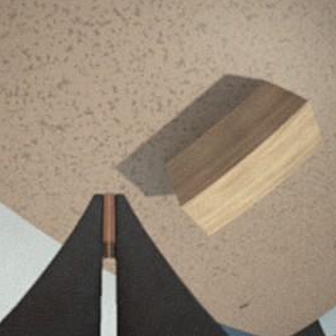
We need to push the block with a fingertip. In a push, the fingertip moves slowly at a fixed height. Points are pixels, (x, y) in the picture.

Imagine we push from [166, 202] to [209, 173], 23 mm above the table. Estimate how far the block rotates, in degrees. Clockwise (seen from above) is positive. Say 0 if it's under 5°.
0

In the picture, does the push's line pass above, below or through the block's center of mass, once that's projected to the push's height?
Through it

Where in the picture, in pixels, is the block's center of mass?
[243, 155]

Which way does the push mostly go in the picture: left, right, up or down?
right
